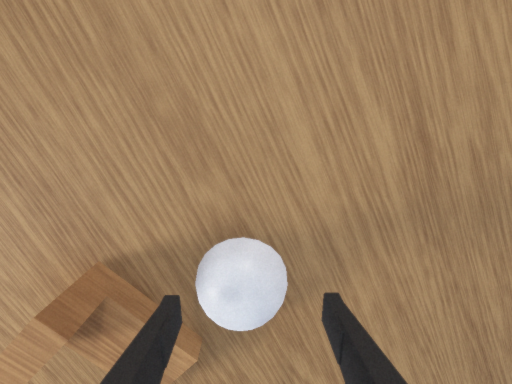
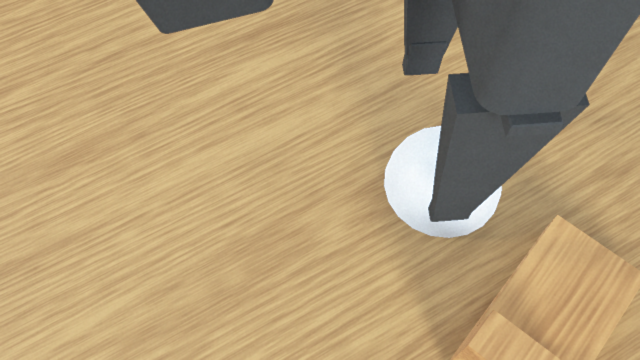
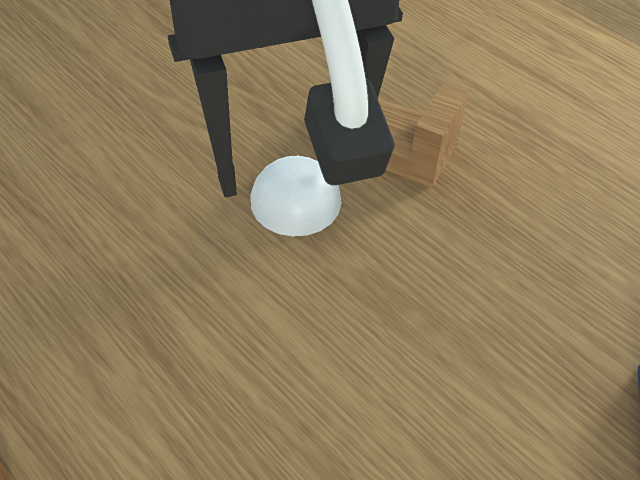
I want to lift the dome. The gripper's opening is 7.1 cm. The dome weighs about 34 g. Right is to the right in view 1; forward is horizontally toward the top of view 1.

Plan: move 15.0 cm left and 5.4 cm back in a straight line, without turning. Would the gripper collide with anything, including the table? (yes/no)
yes
